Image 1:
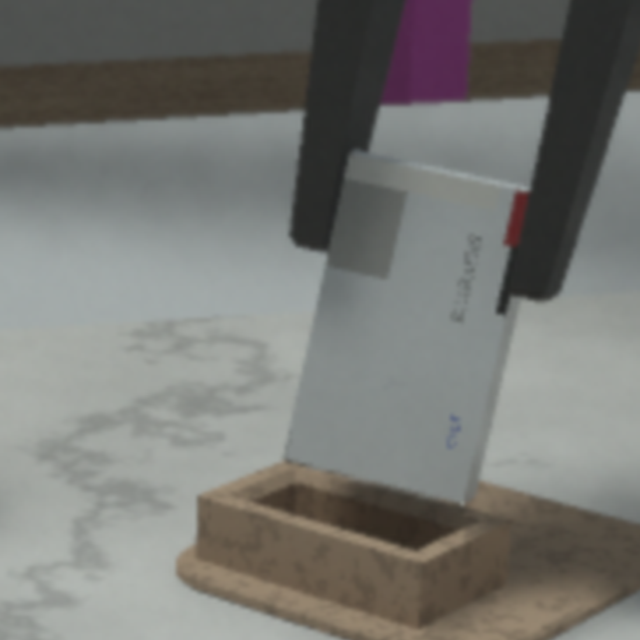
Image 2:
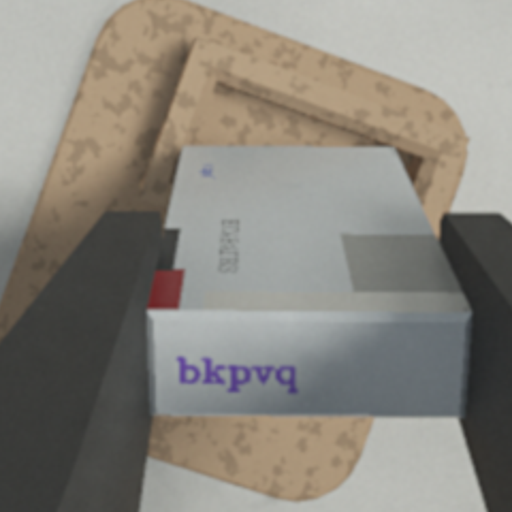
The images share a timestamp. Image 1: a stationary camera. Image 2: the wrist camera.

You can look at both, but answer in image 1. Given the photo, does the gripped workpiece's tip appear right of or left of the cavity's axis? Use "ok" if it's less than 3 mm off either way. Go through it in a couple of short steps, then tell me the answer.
Tip at (378, 482), cavity at (352, 507)
Gap along the axis ≈ 4.8 mm
Pushed straight in, it lands at (376, 507)
Its miss has a component of 24.4 px right
Scale that way ≈ 5.52 px/mm
Offset = 24.4 / 5.52 = 4.4 mm
Answer: right
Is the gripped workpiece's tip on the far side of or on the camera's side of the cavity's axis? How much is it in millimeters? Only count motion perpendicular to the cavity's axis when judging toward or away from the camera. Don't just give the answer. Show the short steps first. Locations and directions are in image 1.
Tip at (378, 482), cavity at (352, 507)
Gap along the axis ≈ 4.8 mm
Pushed straight in, it lands at (376, 507)
Its miss has a component of 1.6 px away from the camera
Scale that way ≈ 1.89 px/mm
Offset = 1.6 / 1.89 = 0.8 mm
Answer: far side, 0.8 mm
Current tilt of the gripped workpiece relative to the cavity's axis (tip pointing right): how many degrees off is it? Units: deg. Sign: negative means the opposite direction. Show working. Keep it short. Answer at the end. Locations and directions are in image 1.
Tip at (378, 482)
50 mm back along its center line: (439, 210)
If it were straight, that would be at (391, 212)
The difference has a component of 48.8 px right
At about 5.68 px/mm, that's 48.8 / 5.68 = 8.6 mm
Its back end leans asin(8.6 / 50) = 10° that way, so its tip points left
Answer: -10
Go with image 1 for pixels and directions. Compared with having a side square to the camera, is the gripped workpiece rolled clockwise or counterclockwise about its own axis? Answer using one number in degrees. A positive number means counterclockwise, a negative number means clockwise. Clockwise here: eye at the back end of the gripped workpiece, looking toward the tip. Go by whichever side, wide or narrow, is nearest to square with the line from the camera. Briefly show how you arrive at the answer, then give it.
Across its tip, its midline runs from (294, 460) to (463, 503)
Square to the camera, that would run from (291, 462) to (465, 502)
So it's rolled about 11° clockwise
Answer: -11
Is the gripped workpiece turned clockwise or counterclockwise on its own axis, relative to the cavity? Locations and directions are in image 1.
counterclockwise
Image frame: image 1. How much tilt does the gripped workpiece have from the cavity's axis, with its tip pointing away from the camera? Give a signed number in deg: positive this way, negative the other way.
-12
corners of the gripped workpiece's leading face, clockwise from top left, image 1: (286, 462), (301, 458), (469, 501), (458, 506)
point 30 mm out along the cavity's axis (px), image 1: (359, 348)
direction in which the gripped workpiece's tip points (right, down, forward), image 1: [-0.21, 0.97, 0.13]
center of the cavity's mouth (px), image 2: (306, 167)
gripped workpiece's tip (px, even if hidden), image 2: (287, 181)
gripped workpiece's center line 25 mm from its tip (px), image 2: (294, 244)
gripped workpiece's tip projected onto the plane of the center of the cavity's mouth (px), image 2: (282, 179)
